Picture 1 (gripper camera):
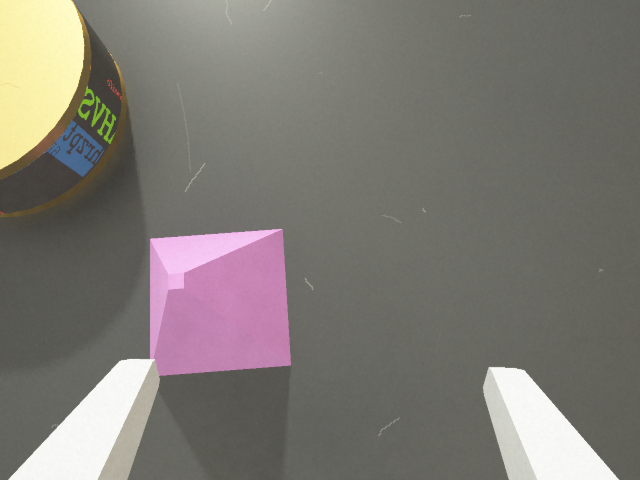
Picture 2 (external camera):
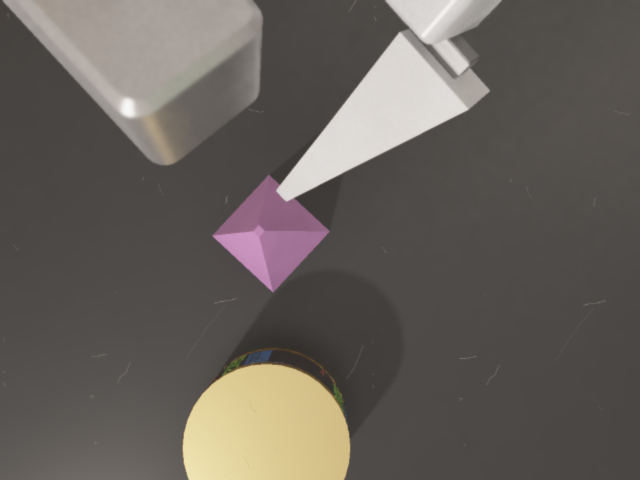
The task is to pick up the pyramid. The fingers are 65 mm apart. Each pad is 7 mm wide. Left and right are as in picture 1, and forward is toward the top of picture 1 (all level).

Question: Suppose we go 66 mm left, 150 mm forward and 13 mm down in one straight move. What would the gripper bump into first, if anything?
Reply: Nothing
